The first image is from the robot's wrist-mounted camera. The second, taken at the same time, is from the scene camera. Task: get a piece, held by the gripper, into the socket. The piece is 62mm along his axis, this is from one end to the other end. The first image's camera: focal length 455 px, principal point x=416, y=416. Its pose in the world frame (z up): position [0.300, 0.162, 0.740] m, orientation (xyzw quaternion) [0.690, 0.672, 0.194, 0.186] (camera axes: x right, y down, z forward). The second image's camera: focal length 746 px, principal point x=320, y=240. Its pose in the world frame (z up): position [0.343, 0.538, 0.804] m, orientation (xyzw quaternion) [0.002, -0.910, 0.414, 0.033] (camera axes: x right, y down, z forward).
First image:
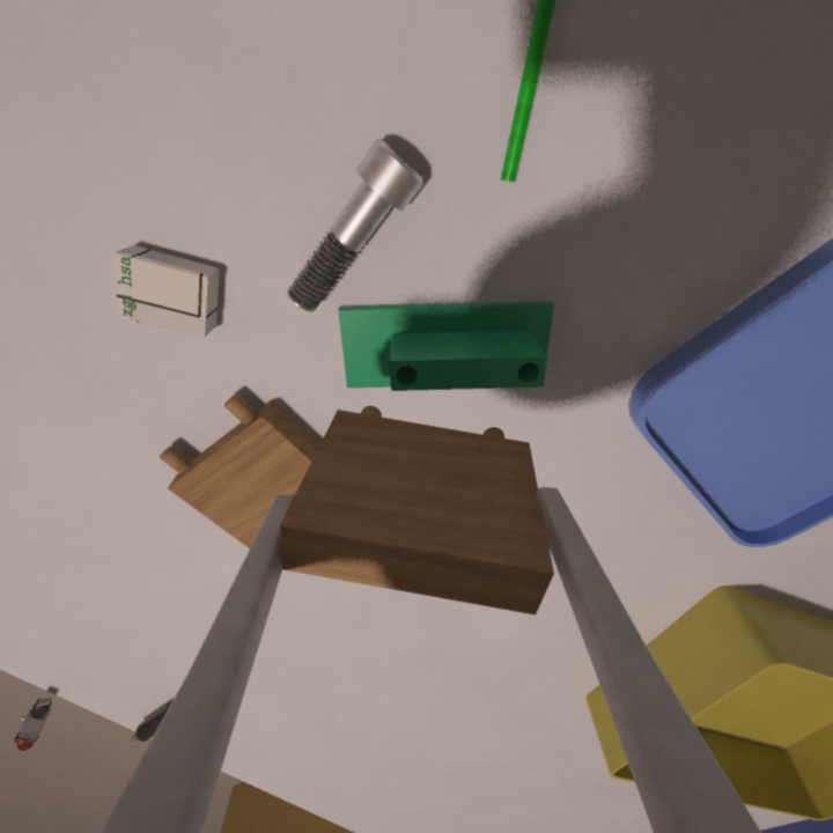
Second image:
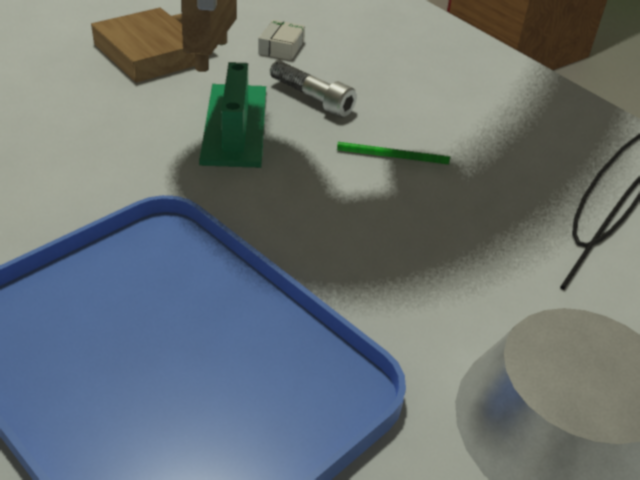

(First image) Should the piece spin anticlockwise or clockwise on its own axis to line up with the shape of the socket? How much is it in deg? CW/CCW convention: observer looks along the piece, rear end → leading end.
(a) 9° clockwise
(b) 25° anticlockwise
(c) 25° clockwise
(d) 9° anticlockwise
d

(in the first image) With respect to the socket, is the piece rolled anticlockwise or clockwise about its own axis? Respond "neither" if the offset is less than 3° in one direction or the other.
clockwise

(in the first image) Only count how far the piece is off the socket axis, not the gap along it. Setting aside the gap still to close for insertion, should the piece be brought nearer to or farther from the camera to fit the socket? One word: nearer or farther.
nearer

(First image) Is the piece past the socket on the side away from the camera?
Yes

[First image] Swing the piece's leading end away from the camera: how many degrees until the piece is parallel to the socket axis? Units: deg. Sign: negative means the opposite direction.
-1

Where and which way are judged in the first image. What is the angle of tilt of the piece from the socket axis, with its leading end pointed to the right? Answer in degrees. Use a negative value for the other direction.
7

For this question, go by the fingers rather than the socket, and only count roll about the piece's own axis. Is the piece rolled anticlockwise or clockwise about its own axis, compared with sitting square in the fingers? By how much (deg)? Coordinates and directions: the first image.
clockwise, 9°

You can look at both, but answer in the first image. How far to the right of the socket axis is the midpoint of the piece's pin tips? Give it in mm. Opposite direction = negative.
-14.5

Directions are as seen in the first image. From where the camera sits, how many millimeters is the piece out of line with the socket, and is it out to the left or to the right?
14.5 mm, to the left
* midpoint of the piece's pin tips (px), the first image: x=432, y=424
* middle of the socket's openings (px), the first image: x=467, y=374
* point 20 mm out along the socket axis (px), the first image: x=475, y=403
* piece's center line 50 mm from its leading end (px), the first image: x=417, y=533
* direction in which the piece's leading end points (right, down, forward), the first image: [0.10, -0.52, 0.85]
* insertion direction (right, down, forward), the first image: [-0.02, -0.52, 0.86]
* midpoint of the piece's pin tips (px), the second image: x=212, y=56
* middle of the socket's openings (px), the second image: x=235, y=85
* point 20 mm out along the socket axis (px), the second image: x=235, y=51
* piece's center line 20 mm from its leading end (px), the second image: x=211, y=19
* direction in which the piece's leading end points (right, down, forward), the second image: [-0.06, 0.83, 0.56]
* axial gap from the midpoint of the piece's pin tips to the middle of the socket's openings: 10.3 mm
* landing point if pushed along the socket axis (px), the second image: x=212, y=73
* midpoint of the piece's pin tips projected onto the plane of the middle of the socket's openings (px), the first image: x=431, y=408

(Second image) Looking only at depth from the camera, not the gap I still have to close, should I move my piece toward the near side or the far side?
Toward the near side.
